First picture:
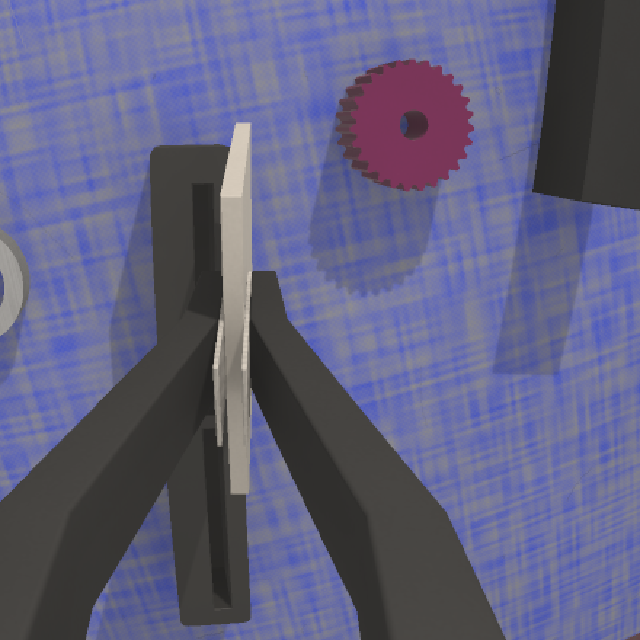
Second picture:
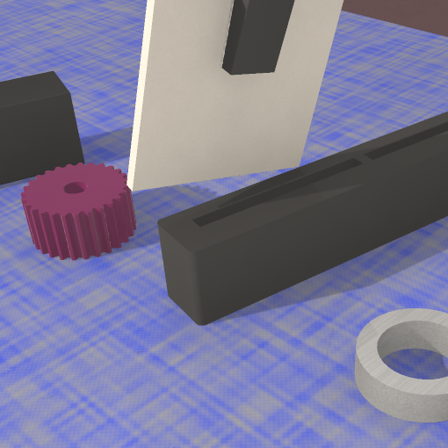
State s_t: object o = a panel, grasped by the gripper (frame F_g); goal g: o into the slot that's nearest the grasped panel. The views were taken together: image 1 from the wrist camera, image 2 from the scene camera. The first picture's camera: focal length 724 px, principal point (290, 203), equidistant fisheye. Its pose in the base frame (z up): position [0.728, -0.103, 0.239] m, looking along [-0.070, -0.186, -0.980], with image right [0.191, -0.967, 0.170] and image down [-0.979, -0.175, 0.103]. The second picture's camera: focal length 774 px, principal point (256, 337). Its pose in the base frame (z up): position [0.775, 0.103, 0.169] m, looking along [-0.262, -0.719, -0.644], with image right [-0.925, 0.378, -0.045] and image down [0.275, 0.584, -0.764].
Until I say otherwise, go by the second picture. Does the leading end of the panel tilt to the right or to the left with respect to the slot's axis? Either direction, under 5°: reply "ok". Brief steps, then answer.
Leading end at (218, 175)
30 mm back along its center line: (234, 94)
If it were straight, that would be at (211, 92)
The difference has a component of 22.7 px to the right
At about 3.08 px/mm, that's 22.7 / 3.08 = 7.4 mm
Its tail end leans asin(7.4 / 30) = 14° that way, so its leading end points to the left
Answer: left

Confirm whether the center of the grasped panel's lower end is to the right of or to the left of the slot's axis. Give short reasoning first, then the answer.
Leading end at (218, 175), slot at (281, 189)
Gap along the axis ≈ 7.4 mm
Pushed straight in, it lands at (219, 194)
Its miss has a component of 61.7 px to the left
Scale that way ≈ 2.81 px/mm
Offset = 61.7 / 2.81 = 22.0 mm
Answer: left
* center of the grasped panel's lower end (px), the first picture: (244, 243)
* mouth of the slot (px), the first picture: (206, 304)
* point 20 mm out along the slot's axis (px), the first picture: (210, 322)
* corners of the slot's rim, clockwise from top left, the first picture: (192, 184), (212, 184), (220, 415), (201, 416)
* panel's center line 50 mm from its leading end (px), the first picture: (238, 325)
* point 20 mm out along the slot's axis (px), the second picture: (280, 137)
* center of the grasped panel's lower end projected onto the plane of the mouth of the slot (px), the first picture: (241, 239)
